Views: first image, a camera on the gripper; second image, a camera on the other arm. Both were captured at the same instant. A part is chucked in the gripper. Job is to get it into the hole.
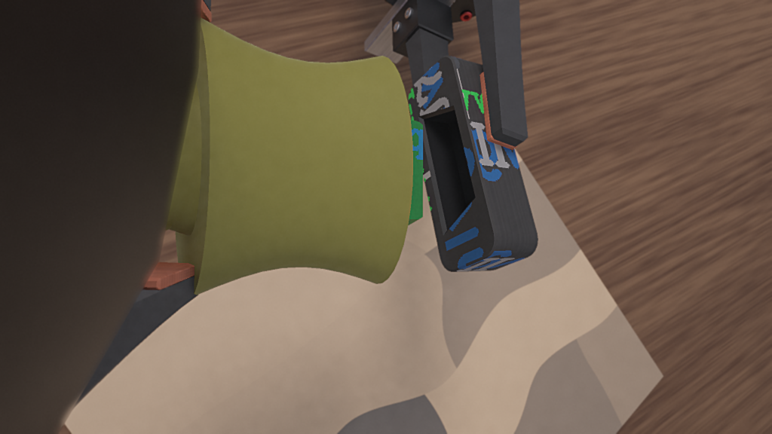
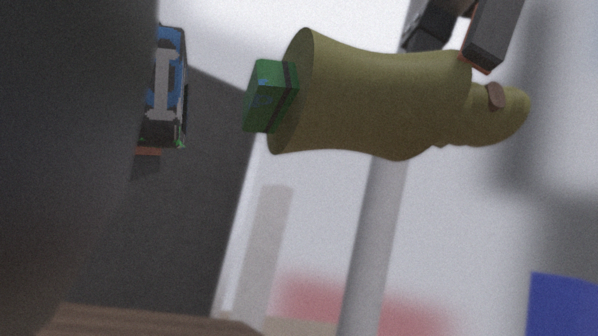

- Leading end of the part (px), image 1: [411, 172]
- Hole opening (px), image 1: [446, 162]
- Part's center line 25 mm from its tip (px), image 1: [324, 166]
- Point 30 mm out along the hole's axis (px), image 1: [356, 151]
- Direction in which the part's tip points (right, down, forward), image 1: [0.83, 0.01, 0.56]
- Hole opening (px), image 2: [185, 104]
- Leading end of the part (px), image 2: [248, 95]
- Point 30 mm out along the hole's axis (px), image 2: [296, 113]
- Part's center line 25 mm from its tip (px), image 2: [329, 103]
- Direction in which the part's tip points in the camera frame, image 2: [-0.96, -0.04, -0.28]
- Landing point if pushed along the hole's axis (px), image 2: [187, 89]
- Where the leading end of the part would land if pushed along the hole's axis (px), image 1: [462, 177]
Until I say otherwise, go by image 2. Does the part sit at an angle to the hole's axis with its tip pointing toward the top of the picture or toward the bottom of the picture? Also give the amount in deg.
0 degrees
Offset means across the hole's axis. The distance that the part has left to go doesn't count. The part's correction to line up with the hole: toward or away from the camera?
Toward
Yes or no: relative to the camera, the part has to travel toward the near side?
Yes
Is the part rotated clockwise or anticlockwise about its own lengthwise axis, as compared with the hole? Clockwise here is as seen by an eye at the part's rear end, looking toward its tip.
Clockwise
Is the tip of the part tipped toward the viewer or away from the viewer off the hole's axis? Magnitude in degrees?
1 degree toward
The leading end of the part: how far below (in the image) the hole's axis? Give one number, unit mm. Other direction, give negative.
-3.9
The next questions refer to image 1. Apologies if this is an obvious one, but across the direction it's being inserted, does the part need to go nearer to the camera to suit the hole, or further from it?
further
